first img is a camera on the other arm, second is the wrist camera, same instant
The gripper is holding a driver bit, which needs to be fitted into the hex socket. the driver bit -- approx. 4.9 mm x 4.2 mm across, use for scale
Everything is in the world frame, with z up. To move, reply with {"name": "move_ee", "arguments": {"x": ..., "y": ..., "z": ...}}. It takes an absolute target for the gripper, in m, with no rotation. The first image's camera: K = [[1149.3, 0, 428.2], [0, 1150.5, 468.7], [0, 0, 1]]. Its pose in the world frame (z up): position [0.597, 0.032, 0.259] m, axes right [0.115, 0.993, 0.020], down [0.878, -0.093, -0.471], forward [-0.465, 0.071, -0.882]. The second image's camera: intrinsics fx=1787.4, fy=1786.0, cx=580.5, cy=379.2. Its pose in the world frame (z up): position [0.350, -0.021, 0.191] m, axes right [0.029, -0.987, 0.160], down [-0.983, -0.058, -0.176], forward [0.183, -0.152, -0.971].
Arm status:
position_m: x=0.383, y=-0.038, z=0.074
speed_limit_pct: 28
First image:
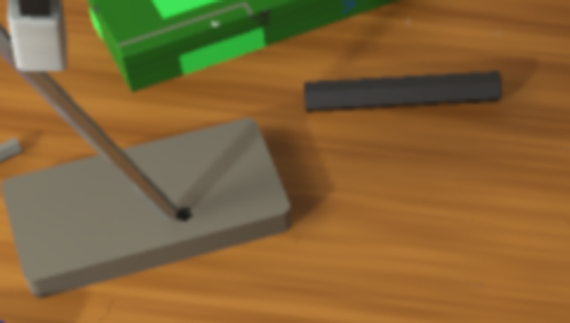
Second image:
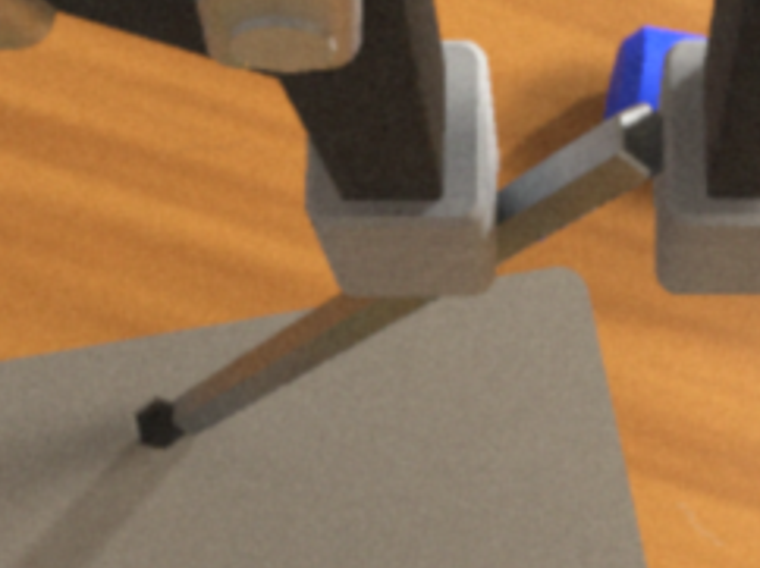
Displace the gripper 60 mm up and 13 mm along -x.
{"name": "move_ee", "arguments": {"x": 0.370, "y": -0.038, "z": 0.134}}

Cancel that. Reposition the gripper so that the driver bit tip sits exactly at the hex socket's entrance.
{"name": "move_ee", "arguments": {"x": 0.382, "y": -0.035, "z": 0.072}}
